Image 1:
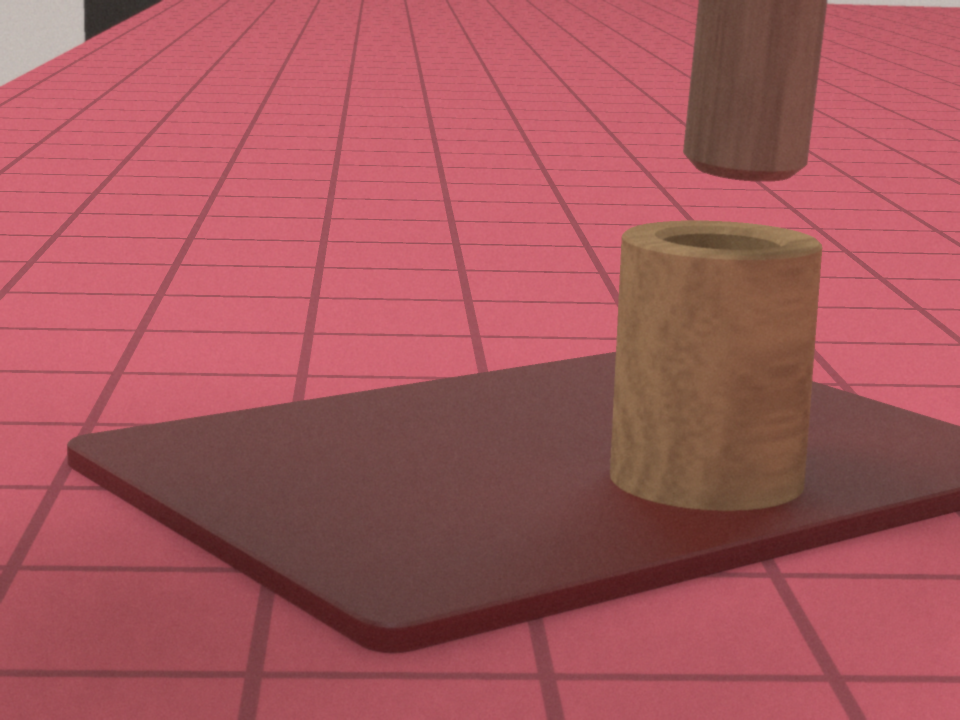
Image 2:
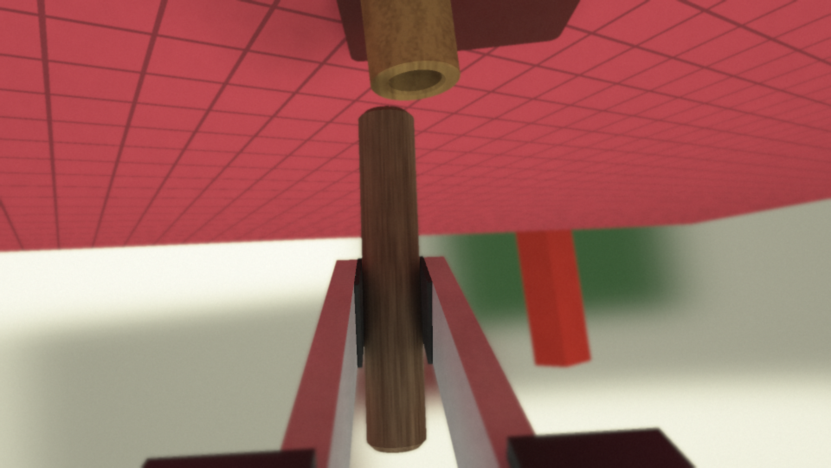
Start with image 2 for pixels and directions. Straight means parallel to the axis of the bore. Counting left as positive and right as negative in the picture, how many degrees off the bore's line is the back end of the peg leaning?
5°

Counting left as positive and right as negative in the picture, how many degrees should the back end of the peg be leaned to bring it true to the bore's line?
-5°

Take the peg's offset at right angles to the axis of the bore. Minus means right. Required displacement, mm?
-8.5 mm

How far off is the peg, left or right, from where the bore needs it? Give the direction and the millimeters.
8.5 mm left

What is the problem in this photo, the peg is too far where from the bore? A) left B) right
A

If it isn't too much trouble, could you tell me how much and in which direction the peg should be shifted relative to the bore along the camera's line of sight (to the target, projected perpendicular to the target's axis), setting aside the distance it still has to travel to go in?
5.9 mm away from the camera

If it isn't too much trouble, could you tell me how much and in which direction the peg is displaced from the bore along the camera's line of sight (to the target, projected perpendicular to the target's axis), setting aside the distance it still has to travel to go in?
5.9 mm toward the camera

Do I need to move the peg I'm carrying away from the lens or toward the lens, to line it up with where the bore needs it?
I need to move it away from the lens.
